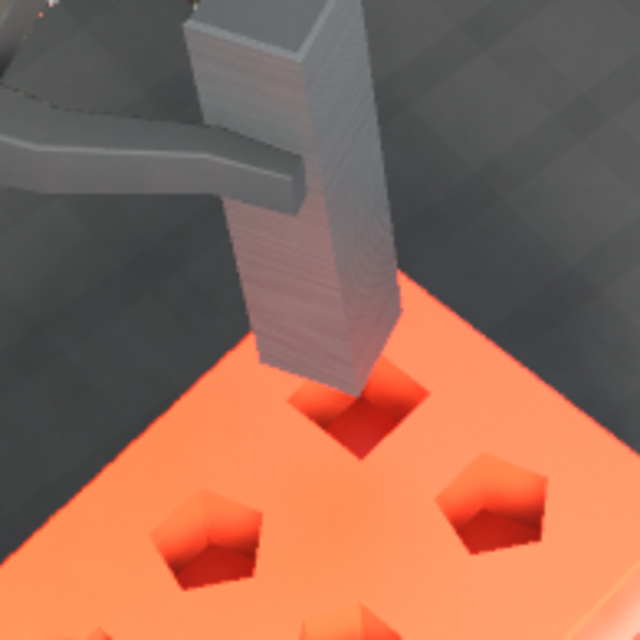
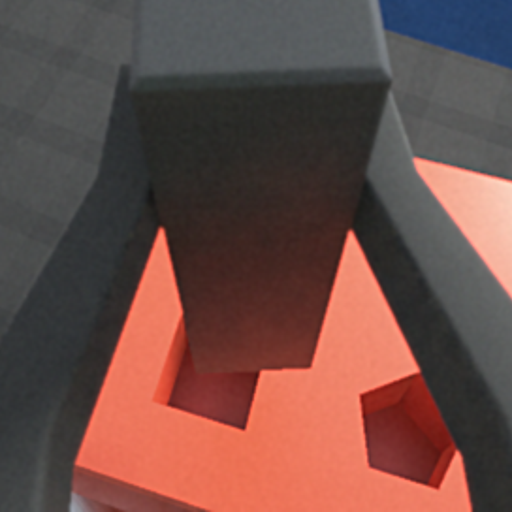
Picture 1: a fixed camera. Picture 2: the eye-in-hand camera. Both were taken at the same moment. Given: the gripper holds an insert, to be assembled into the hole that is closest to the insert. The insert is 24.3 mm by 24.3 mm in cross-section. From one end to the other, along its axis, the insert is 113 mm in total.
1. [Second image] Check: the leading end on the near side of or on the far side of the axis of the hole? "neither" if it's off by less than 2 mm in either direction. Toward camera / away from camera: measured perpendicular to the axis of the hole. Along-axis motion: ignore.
neither
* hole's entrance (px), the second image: (212, 367)
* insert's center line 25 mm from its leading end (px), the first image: (320, 274)
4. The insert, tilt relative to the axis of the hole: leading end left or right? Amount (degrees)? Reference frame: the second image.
1 degree right
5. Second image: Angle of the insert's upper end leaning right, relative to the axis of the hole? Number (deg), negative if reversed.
-1
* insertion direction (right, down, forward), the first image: [-0.01, 0.38, 0.92]
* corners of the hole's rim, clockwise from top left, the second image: (182, 309), (270, 335), (245, 431), (151, 401)
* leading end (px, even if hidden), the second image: (250, 314)
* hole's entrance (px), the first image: (358, 397)
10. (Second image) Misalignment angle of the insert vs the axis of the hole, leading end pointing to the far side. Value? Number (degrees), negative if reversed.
+4
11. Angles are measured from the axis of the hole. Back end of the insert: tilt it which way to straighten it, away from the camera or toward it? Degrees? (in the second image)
Away from the camera, 4°
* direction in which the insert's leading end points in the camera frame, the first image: [0.04, 0.43, 0.90]
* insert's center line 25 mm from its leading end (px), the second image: (251, 276)
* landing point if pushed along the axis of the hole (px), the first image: (340, 425)
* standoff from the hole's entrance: 3.9 cm
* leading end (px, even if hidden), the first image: (332, 340)
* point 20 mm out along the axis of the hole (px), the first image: (354, 353)
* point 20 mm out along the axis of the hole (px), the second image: (211, 341)
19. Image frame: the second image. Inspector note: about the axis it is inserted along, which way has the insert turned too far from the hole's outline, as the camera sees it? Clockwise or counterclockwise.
counterclockwise
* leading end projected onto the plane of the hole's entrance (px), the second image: (246, 369)
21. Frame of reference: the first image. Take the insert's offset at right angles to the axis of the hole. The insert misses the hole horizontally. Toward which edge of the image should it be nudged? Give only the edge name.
right
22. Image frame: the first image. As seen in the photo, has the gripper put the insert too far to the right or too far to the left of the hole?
It has put it too far to the left.
